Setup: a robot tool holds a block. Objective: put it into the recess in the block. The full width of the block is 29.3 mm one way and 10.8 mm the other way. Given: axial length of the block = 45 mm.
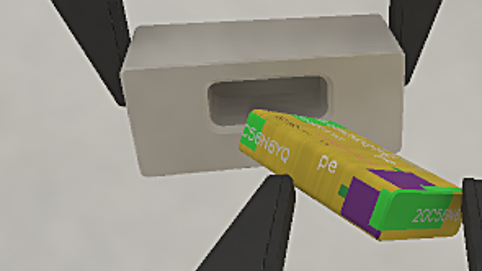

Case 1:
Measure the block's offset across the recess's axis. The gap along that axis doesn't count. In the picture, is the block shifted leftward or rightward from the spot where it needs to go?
It's shifted rightward.
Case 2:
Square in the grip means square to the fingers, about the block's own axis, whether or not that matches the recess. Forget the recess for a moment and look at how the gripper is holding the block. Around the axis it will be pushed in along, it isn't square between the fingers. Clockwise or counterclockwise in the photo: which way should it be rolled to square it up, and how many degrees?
counterclockwise, 26.9 degrees
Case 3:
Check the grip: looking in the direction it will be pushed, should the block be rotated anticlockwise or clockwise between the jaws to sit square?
It should be rotated anticlockwise between the jaws.
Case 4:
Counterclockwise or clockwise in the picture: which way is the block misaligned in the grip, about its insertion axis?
clockwise
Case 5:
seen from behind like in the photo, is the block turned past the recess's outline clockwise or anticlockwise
clockwise
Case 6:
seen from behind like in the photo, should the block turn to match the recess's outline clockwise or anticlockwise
anticlockwise
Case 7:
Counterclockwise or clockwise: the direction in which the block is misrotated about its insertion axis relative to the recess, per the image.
clockwise
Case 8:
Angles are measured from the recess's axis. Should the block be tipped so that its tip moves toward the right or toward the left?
Its tip should move toward the right.
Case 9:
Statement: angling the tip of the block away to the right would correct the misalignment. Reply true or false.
true
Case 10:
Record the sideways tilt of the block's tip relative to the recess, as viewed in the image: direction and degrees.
Left, 33.3°
